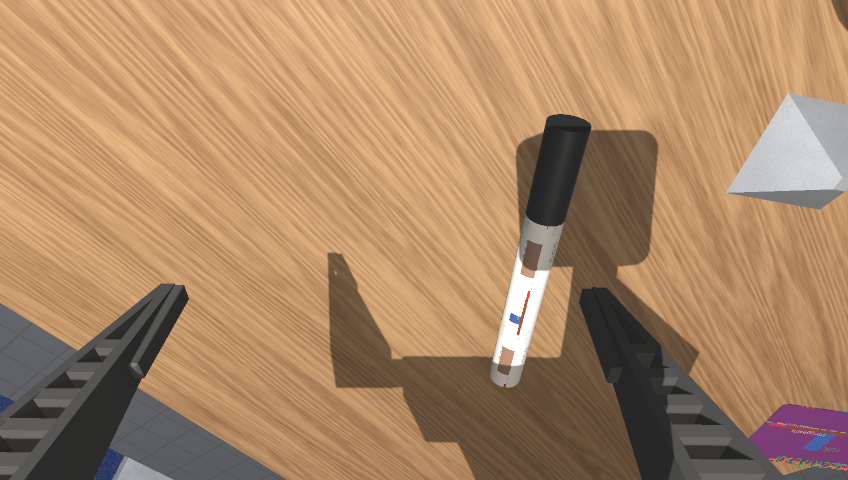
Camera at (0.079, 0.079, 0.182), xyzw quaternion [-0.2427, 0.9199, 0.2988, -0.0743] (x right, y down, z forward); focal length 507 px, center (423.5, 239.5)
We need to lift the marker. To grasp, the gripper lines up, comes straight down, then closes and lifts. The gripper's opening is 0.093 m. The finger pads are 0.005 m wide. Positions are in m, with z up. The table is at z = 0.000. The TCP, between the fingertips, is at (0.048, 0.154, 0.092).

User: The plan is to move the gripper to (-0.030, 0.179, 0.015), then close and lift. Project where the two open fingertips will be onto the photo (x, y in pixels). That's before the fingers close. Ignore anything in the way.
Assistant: (425, 277) and (643, 278)

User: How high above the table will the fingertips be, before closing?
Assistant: 0.015 m

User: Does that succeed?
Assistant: No.

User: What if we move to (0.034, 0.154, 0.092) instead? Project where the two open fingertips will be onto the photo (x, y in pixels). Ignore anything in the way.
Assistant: (244, 312) and (625, 315)

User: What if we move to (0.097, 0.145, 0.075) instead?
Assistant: (13, 133) and (420, 136)
